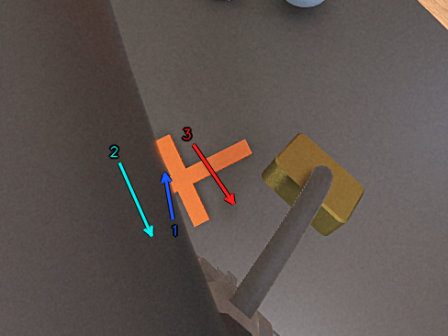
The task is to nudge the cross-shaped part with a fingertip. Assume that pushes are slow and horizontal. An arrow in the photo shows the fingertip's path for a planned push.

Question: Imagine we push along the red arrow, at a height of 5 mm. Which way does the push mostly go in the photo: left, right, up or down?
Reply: down

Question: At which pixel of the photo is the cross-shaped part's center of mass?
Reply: [182, 179]

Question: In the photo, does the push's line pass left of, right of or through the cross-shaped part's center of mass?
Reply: Right of it

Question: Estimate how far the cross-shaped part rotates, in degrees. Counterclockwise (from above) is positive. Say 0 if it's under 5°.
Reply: -40
